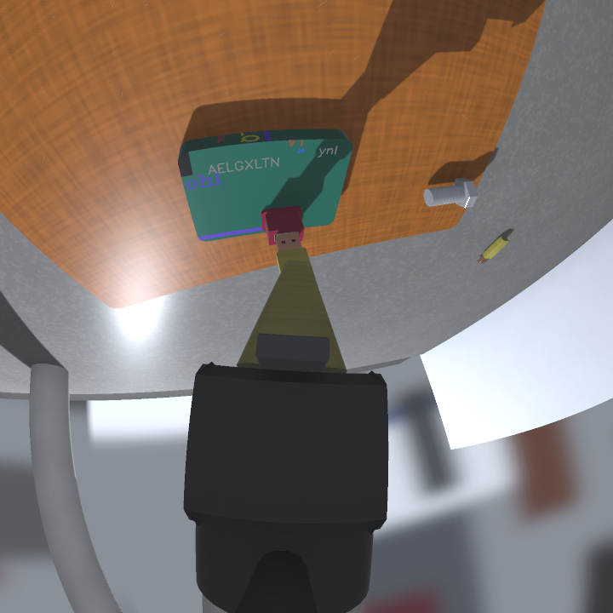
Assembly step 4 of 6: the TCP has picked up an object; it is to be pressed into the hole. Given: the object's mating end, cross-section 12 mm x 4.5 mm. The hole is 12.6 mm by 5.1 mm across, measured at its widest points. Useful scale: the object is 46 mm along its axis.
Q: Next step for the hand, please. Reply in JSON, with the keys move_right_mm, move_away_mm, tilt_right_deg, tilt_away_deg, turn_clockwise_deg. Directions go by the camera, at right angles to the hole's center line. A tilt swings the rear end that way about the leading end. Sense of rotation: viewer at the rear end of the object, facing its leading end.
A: {"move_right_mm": 0.1, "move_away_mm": 0.3, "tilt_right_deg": 0, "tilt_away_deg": 1, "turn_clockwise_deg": 3}
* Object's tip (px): (286,236)
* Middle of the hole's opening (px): (286,236)
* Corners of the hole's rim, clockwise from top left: (275,234), (298,231), (297,238), (274,240)
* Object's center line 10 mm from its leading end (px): (290,250)
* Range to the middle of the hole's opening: 15.3 cm
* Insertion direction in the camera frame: [-0.24, -0.87, 0.43]
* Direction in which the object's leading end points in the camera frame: [-0.24, -0.87, 0.44]
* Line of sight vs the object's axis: 49.2°

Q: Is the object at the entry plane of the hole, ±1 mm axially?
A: Yes
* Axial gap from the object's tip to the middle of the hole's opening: 0.2 mm
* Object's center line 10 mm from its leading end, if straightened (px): (290,250)
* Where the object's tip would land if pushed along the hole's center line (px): (286,236)
